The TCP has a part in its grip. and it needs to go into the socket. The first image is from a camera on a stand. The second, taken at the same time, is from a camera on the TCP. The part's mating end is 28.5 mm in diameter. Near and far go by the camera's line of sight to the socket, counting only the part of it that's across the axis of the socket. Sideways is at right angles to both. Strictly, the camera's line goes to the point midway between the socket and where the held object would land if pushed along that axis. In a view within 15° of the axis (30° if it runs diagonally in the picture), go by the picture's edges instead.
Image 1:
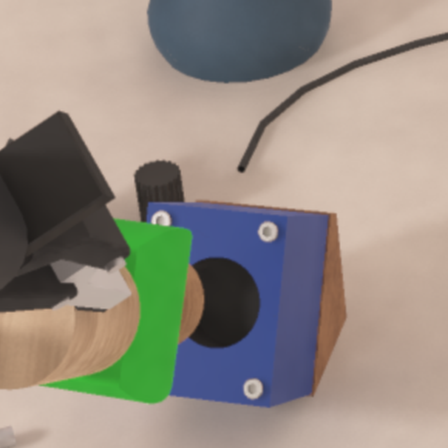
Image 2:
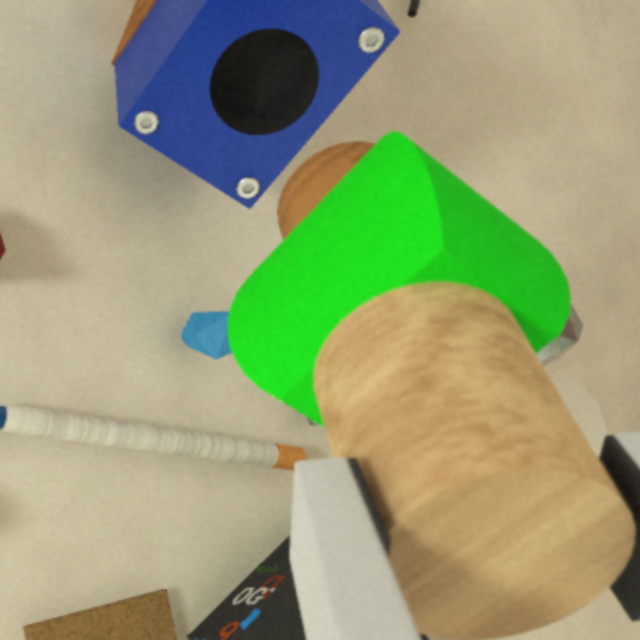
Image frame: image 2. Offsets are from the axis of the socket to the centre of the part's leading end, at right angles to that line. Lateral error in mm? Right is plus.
7 mm
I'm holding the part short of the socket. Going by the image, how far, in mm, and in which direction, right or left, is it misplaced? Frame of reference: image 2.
7 mm, right
